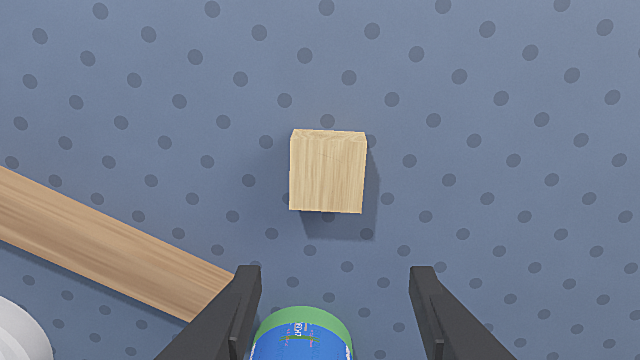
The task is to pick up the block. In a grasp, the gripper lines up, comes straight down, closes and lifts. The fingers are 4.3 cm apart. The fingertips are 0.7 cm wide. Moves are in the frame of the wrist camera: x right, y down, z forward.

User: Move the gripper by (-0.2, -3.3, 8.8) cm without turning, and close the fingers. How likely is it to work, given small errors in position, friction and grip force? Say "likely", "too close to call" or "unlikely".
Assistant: likely
